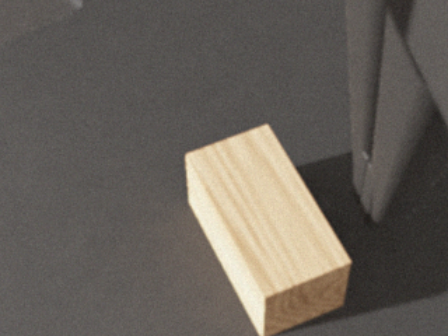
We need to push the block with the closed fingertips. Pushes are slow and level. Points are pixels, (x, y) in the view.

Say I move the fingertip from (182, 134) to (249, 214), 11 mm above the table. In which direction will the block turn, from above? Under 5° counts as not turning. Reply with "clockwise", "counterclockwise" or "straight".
straight
